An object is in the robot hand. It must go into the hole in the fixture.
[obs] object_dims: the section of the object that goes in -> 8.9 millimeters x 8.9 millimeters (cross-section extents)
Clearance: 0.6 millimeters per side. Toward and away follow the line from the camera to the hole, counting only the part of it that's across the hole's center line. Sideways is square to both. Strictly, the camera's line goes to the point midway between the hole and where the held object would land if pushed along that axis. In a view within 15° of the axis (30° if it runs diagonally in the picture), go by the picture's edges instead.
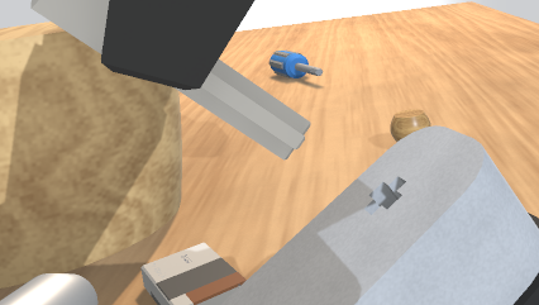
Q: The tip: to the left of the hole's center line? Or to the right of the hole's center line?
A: Left
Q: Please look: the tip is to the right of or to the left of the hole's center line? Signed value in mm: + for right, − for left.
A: -7.2
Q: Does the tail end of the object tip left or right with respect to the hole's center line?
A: Left
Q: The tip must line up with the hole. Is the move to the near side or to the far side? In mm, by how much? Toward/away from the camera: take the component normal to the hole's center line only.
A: Far side, 0.8 mm
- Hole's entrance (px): [385, 195]
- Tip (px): [298, 141]
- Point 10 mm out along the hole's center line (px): [359, 161]
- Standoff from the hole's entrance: 22.5 mm
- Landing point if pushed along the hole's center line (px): [360, 219]
